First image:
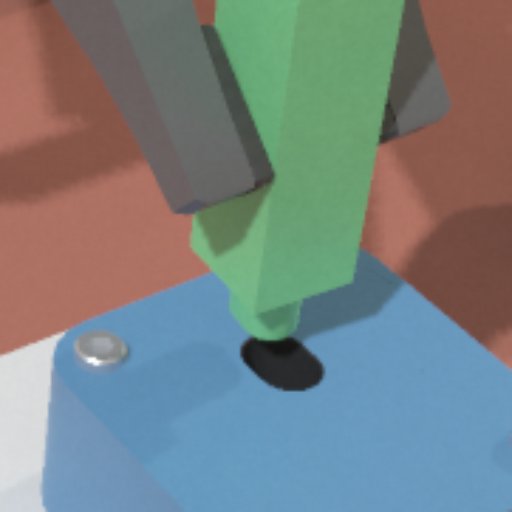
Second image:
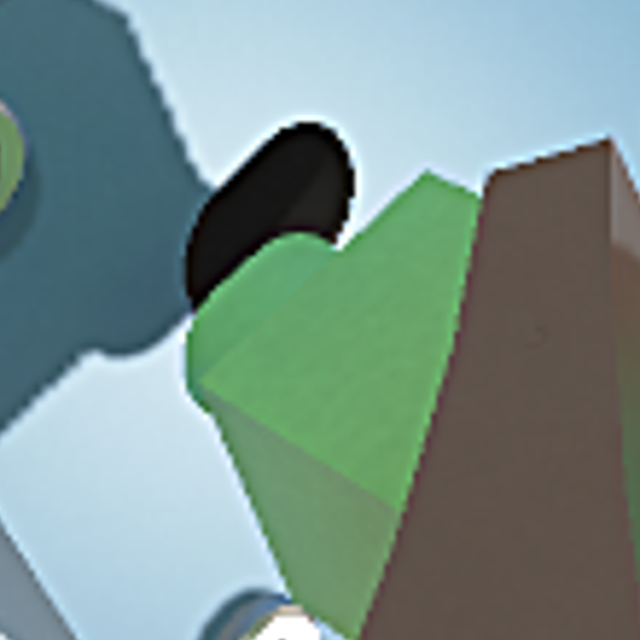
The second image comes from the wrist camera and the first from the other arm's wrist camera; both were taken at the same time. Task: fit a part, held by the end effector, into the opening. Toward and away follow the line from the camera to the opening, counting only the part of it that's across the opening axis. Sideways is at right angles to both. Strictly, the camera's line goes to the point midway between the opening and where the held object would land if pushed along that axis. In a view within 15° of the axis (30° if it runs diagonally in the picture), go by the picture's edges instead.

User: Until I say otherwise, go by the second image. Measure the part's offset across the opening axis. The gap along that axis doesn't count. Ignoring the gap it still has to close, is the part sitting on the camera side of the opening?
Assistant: Yes
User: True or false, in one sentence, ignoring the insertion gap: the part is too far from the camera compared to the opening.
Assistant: False, it is not too far from the camera.
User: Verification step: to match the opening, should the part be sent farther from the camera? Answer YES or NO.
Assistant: YES
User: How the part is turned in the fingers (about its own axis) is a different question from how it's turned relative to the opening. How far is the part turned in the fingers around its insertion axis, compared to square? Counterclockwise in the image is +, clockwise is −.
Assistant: -5°
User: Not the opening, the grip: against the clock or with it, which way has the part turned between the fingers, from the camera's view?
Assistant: with
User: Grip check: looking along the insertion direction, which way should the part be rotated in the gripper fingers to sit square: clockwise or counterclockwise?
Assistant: Counterclockwise
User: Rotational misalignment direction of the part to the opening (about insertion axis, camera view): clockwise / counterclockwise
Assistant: clockwise
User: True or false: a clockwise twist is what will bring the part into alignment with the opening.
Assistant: False
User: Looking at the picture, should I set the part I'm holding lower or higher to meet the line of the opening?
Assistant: higher
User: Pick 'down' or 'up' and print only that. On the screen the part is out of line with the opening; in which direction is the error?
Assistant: down
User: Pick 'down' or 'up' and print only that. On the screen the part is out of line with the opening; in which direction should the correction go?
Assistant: up
